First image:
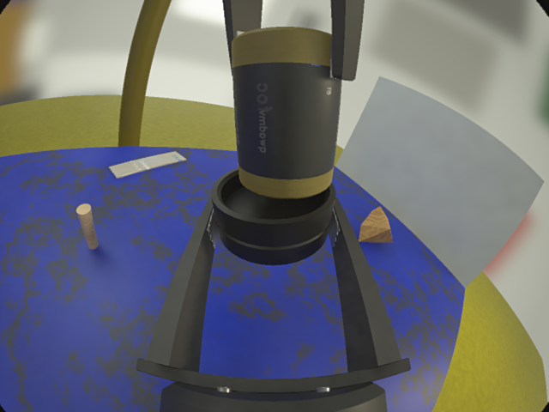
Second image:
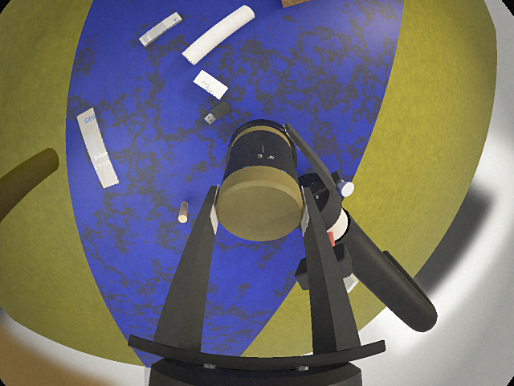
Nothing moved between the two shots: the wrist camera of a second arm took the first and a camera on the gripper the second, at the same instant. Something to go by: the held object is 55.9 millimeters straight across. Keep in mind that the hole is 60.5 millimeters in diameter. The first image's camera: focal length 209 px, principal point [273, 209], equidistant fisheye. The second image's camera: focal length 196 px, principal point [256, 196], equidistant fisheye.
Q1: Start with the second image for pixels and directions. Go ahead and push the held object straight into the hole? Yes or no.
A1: No. Move the held object 12 mm farther from the camera. Then push it straight in.
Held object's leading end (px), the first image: [285, 176]
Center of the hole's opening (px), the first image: [273, 184]
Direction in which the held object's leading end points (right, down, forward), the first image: [0.00, 0.82, 0.57]
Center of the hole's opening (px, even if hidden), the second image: [261, 163]
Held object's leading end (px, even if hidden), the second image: [261, 152]
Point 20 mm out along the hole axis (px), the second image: [261, 175]
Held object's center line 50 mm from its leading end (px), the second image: [260, 186]
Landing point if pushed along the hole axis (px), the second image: [261, 152]
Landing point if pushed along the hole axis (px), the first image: [285, 177]
